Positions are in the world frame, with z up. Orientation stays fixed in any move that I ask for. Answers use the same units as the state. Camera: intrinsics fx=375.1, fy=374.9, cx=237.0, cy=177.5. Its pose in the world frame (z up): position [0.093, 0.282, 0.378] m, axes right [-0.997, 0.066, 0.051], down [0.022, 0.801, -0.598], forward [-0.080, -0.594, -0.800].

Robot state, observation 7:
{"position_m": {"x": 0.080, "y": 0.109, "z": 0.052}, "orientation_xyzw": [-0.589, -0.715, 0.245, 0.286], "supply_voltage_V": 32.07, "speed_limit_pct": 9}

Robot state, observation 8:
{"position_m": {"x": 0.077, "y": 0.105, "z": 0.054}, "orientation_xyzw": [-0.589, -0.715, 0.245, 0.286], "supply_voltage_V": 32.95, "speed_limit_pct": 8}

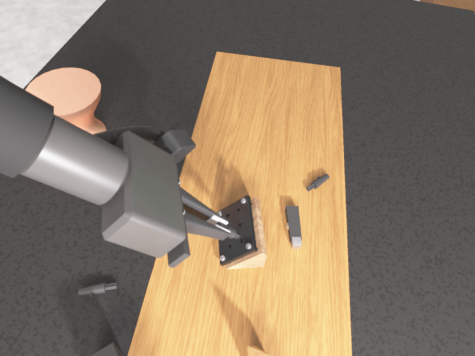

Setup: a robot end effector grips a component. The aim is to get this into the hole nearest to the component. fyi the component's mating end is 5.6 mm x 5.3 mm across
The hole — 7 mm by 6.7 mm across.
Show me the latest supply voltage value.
32.95 V
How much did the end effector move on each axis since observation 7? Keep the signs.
{"x": -0.003, "y": -0.004, "z": 0.002}
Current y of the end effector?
0.105
